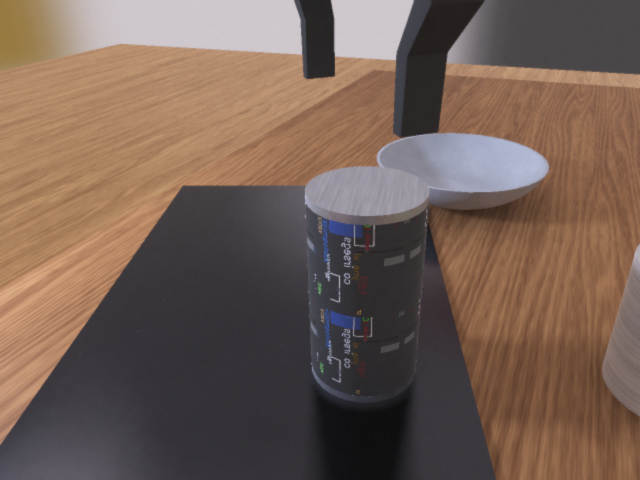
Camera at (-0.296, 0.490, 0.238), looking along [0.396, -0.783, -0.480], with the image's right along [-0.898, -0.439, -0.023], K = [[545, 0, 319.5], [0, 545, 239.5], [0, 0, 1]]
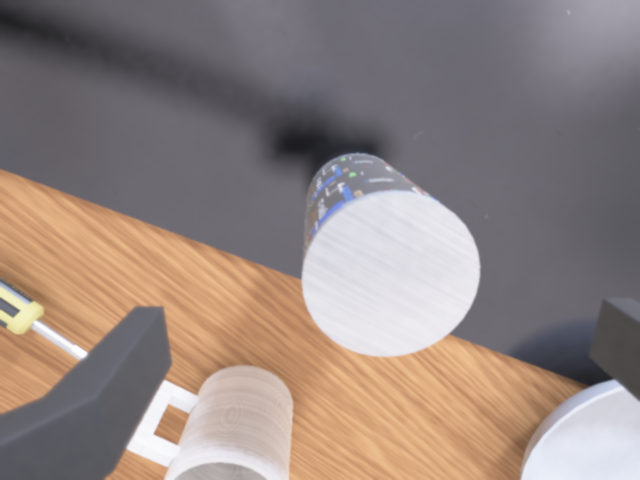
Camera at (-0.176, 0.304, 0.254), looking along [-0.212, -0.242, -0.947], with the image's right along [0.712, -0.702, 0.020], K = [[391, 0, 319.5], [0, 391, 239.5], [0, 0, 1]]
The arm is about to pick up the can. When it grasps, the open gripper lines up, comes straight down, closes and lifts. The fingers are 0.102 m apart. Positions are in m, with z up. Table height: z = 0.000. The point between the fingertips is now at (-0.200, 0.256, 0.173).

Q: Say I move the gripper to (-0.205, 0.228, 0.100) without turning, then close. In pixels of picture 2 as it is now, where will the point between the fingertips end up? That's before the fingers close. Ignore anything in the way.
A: (386, 286)

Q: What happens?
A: It's held firmly, and lifts cleanly.
